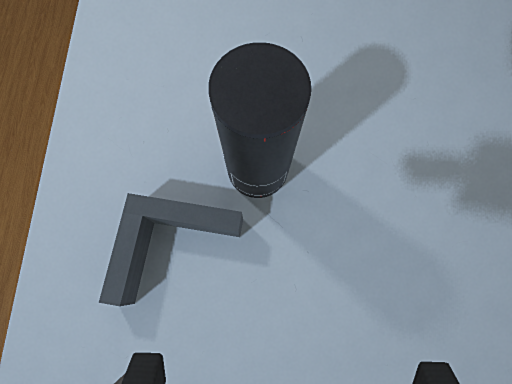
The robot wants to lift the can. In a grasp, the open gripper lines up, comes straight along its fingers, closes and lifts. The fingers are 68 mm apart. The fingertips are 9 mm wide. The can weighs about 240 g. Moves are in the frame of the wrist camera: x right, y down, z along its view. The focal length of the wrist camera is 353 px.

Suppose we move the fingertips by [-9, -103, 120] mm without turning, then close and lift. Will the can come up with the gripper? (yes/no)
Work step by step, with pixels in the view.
Open fingertips: [200, 101] and [311, 104]
Their height above the table: 100 mm
Way in: clear.
The fingers overlap it by 48 mm from their tips.
Width at the pads: 52 mm
Once gripped, the pads press on it head-on.
Weight: about 240 g
Center of mass: [258, 138]
The pads can hold that.
Answer: yes
